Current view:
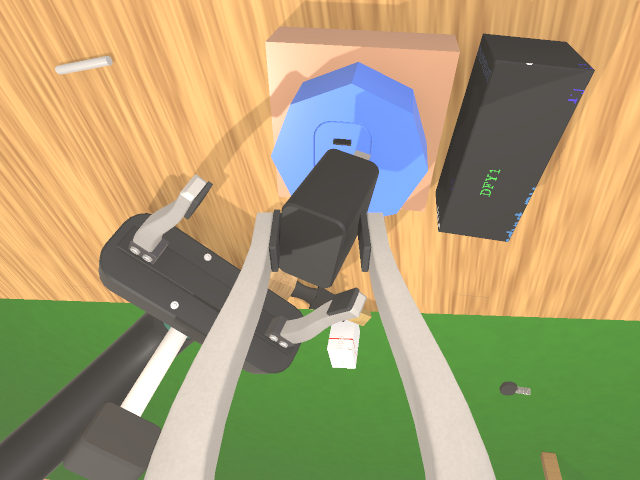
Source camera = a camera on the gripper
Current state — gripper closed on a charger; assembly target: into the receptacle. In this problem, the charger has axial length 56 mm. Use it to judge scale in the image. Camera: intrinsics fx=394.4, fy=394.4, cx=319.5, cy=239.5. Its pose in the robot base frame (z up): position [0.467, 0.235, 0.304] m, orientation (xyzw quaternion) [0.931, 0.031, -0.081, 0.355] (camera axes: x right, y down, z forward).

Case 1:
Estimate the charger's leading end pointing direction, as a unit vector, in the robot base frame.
[0.21, -0.01, -0.98]
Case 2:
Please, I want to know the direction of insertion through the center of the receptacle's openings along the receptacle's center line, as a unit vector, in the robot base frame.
[0.00, 0.00, -1.00]
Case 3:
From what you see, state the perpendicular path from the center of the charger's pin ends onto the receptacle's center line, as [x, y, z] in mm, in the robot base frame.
[-8.9, -0.1, 0.0]
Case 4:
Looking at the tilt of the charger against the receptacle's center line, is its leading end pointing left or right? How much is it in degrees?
Right, 12.0 degrees
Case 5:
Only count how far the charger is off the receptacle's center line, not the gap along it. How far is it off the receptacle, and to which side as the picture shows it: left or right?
8.8 mm to the right
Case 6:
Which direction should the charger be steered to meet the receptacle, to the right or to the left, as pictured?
It should be steered to the left.
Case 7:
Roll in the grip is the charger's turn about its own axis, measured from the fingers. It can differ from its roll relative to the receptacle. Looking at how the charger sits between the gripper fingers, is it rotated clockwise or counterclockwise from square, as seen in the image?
Clockwise
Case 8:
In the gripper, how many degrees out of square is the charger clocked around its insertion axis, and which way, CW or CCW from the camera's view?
8.9° CW
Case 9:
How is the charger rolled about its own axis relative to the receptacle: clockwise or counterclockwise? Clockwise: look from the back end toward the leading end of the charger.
Clockwise
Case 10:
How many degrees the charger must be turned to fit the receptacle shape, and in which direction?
8.8° counterclockwise
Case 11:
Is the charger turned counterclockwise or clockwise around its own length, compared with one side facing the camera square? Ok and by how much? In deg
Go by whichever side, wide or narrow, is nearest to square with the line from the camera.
Counterclockwise, 15.2 degrees
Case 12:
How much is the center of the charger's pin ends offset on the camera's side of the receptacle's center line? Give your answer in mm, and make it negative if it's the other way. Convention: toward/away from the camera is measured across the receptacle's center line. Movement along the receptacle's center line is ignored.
1.4
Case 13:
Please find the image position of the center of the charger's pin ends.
[360, 166]
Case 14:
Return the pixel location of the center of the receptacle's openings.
[341, 155]
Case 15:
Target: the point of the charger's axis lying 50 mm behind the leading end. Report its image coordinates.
[314, 239]
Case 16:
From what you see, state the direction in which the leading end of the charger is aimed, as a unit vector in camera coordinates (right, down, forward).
[0.38, -0.61, 0.69]
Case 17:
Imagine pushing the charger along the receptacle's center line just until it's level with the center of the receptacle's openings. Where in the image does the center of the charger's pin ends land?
[361, 157]
